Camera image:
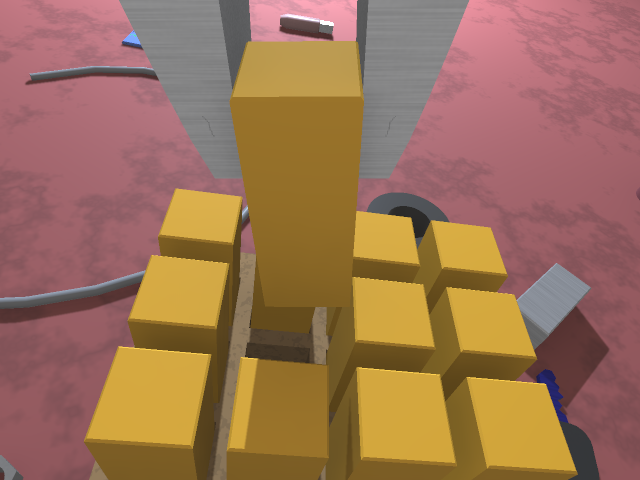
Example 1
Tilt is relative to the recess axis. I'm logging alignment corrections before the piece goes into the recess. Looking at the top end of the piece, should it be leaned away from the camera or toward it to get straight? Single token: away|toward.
away
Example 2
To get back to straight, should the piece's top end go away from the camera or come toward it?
Away
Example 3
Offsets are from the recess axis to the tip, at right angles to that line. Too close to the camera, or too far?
Too far.
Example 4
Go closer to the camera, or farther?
Closer.
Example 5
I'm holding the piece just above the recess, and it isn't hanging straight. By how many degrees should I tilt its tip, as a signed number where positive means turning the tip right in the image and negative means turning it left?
-9°
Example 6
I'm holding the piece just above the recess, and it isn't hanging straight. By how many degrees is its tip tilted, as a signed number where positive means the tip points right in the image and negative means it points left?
9°
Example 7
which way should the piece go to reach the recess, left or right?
left
